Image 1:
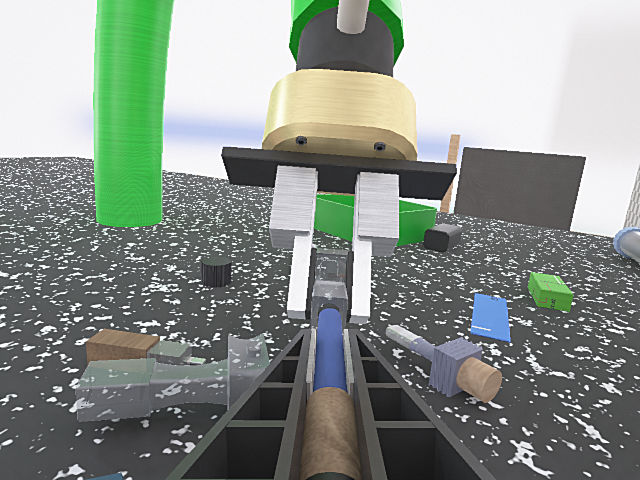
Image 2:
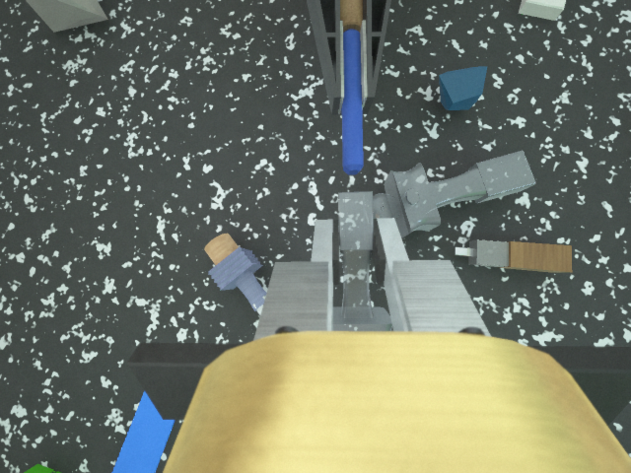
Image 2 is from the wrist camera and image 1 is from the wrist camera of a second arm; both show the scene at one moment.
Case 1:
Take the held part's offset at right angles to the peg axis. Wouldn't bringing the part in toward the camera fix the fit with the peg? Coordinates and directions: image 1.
Yes
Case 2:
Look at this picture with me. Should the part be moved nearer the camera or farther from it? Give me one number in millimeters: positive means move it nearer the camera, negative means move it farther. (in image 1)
+1.7 mm
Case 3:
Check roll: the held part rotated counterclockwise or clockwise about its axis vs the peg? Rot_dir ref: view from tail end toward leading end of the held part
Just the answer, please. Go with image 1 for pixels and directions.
Counterclockwise
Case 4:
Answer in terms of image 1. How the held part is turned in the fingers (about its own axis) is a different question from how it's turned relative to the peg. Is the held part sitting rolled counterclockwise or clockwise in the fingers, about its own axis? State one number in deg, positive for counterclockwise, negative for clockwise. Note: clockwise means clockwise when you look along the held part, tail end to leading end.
0.0
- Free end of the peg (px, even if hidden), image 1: x=329, y=323
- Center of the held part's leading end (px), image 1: x=328, y=319
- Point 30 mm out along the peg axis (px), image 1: x=329, y=298
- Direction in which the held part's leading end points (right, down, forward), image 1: [-0.02, 0.15, -0.99]
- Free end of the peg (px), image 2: x=353, y=172
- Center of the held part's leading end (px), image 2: x=354, y=195
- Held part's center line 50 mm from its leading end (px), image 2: x=356, y=317
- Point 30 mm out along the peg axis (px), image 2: x=354, y=246
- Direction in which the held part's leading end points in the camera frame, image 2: [-0.02, -1.00, 0.04]
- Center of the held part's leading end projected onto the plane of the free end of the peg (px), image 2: x=353, y=173
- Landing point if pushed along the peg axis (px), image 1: x=328, y=327
